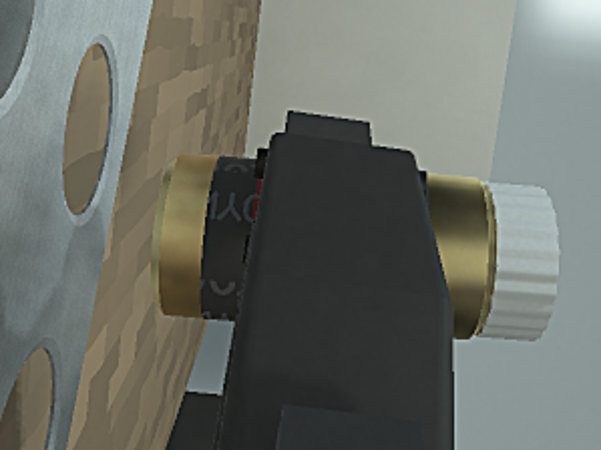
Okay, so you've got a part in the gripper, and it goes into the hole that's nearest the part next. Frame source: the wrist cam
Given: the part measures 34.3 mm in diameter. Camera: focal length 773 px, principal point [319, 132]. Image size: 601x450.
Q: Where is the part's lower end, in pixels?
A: [166, 232]

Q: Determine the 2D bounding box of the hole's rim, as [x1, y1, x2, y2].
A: [66, 43, 115, 215]

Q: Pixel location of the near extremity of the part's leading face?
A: [152, 235]

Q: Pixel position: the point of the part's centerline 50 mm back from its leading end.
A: [400, 251]

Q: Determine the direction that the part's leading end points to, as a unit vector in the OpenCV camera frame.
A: [-1.00, -0.08, -0.01]

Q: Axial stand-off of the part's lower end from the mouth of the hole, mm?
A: 18 mm

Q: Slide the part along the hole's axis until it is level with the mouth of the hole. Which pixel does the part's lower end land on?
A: [82, 222]

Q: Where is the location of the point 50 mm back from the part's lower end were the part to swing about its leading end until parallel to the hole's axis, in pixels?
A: [399, 258]

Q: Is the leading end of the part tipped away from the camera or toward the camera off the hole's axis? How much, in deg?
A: Away, 1 deg

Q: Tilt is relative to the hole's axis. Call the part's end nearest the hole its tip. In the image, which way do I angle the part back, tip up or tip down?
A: Tip up
